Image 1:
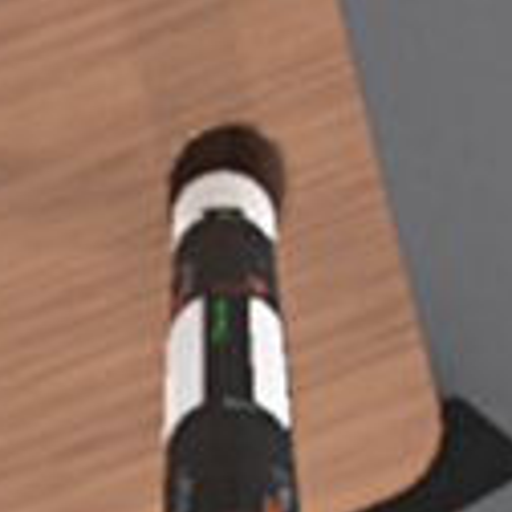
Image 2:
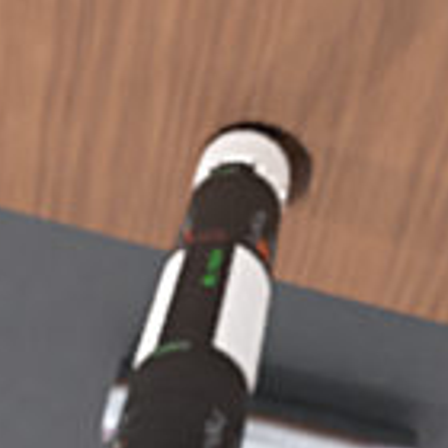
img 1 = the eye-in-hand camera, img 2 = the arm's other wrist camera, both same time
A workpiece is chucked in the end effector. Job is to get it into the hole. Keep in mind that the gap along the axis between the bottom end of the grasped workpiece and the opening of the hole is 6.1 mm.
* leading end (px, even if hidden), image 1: [222, 217]
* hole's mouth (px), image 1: [229, 186]
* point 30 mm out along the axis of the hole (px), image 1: [296, 238]
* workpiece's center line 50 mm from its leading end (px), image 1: [226, 352]
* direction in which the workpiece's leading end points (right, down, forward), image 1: [0.00, -0.42, 0.91]
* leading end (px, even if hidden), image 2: [245, 171]
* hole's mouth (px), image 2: [258, 170]
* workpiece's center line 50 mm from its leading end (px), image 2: [214, 295]
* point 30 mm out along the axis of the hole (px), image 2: [229, 283]
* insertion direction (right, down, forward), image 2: [0.10, -0.70, 0.71]
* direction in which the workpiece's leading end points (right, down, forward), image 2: [0.00, -0.46, 0.89]
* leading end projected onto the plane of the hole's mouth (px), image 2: [251, 150]
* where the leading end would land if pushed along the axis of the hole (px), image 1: [210, 207]
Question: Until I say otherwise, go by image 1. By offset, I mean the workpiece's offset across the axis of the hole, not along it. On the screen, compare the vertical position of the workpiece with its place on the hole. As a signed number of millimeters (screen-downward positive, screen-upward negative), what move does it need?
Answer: -3.1 mm
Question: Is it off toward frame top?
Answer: No
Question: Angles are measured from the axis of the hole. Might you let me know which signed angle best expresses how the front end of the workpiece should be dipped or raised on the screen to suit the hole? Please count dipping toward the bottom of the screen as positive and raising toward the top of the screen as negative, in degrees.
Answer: +4°
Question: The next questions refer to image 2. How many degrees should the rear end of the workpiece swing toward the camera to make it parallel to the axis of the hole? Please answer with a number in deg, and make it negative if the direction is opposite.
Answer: -18
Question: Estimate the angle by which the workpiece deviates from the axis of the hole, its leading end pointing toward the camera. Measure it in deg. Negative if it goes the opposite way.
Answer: -18
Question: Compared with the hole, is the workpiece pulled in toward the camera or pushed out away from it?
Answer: Pulled in
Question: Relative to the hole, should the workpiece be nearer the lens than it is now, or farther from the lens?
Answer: Farther
